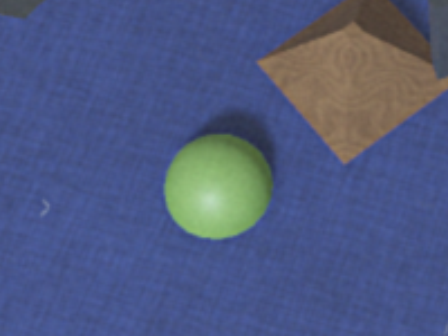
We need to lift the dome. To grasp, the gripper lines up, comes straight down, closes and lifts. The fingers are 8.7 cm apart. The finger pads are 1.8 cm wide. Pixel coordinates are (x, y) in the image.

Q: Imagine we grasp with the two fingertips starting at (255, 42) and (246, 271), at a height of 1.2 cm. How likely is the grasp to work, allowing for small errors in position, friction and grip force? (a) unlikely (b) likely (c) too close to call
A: c
